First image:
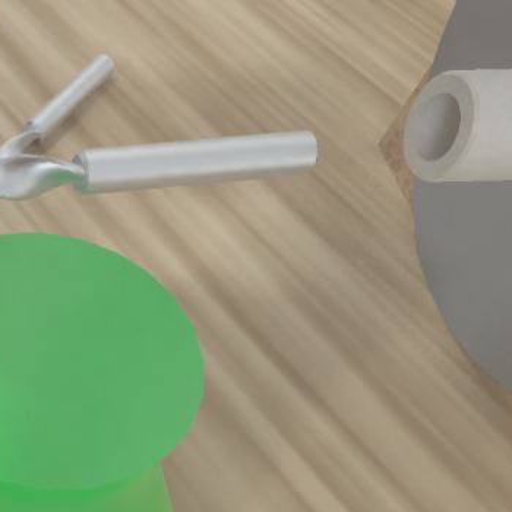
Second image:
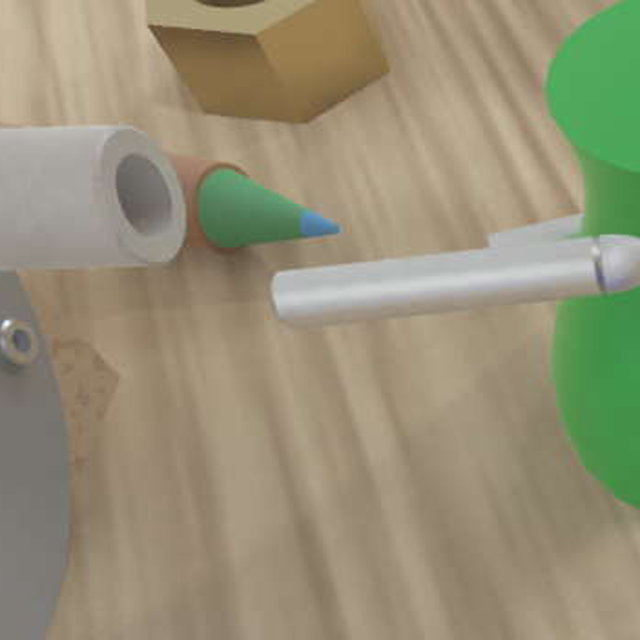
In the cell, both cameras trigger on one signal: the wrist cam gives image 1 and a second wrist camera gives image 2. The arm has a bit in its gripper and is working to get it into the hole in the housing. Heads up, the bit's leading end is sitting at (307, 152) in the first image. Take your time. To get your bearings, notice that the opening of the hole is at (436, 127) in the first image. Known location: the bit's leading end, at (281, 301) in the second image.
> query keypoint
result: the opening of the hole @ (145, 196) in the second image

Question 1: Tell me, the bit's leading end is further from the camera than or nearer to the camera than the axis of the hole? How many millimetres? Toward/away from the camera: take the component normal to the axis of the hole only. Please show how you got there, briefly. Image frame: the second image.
The second image: leading end at (281, 301), hole at (145, 196)
The first image: leading end at (307, 152), hole at (436, 127)
Let g be the gap along the axis, d the offset away from the second image's camera, and s the offset downward in the second image
s ≈ 11.0 mm
In the second image it looks 9.9 mm out along the axis: 0.85 g + 0.53 d - 0.03 s = 9.9
In the first image it looks 3.1 mm across the axis (down is positive): 0.99 d + 0.11 s = 3.1
Solving: g = 10.8 mm, d = 1.9 mm
Final answer: Further, 1.9 mm

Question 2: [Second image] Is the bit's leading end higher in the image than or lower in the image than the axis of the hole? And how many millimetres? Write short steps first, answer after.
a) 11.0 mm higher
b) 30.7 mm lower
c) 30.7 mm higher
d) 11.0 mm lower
Leading end at (281, 301), hole at (145, 196)
Gap along the axis ≈ 10.9 mm
Pushed straight in, it lands at (179, 304)
Its miss has a component of 110.6 px toward the bottom of the picture
Scale that way ≈ 10.06 px/mm
Offset = 110.6 / 10.06 = 11.0 mm
Final answer: d

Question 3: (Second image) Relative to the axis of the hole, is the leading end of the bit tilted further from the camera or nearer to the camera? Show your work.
If it were straight, the bit would be seen about 62° from end-on
It's seen about 66° from end-on
Its rear end leans 66 - 62 = 4° further from the camera, so its leading end points nearer to the camera
Final answer: Nearer

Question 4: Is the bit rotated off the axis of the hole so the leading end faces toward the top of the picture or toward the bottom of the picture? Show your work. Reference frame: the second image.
Leading end at (281, 301)
30 mm back along its center line: (562, 269)
If it were straight, that would be at (561, 292)
The difference has a component of 22.6 px toward the top of the picture
At about 9.48 px/mm, that's 22.6 / 9.48 = 2.4 mm
Its rear end leans asin(2.4 / 30) = 5° that way, so its leading end points toward the bottom of the picture
Final answer: Down

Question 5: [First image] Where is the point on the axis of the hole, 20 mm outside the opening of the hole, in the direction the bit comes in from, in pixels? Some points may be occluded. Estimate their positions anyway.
(286, 130)

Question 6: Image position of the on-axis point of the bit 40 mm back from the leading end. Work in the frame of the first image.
(39, 176)

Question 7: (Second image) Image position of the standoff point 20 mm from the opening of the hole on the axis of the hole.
(341, 191)

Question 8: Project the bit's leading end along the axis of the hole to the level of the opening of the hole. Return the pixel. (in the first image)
(381, 151)
